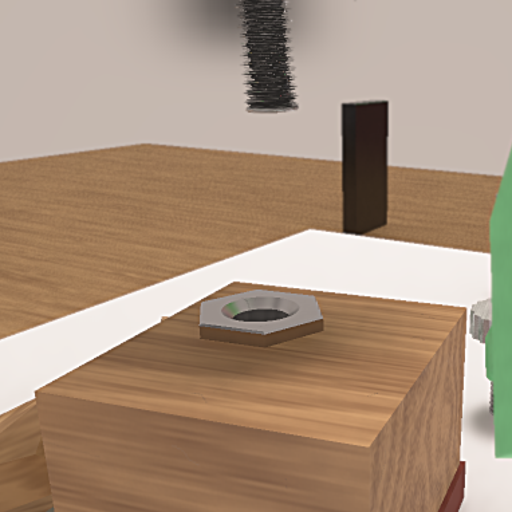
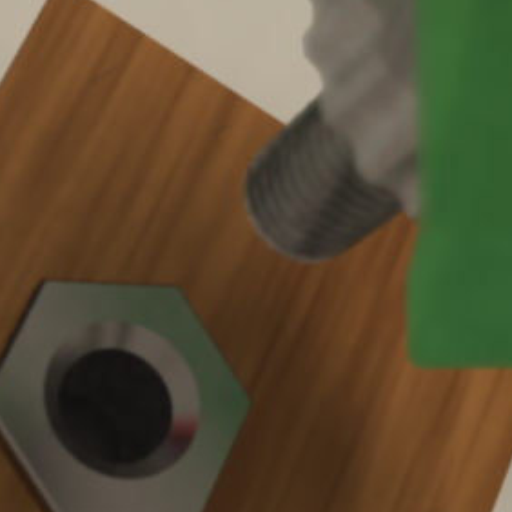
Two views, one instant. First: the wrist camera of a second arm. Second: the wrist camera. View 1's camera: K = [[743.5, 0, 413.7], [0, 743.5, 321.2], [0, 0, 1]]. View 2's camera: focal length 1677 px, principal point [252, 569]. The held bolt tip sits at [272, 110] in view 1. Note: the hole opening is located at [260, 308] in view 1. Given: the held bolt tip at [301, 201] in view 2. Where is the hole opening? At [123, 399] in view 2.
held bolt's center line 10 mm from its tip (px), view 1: [267, 52]
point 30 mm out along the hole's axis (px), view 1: [252, 157]
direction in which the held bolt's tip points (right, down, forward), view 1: [0.02, 0.93, 0.36]
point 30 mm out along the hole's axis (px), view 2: [246, 291]
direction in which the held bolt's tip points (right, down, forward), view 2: [-0.40, 0.14, 0.90]
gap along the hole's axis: 38.6 mm
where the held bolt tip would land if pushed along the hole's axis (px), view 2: [131, 359]
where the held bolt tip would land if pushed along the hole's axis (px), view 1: [281, 309]
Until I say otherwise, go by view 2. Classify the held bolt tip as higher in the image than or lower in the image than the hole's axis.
higher
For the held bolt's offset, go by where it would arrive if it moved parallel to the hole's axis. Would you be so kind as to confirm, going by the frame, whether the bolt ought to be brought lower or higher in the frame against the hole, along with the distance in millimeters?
Lower, 4.1 mm
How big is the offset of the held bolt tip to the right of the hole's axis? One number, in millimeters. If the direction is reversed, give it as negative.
+0.8
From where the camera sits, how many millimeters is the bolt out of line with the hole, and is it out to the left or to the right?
0.8 mm, to the right
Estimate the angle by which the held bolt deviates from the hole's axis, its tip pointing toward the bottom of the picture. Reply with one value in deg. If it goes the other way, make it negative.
-3
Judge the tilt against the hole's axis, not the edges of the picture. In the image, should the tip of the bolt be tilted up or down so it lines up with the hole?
down
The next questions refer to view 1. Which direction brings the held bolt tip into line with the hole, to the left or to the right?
left
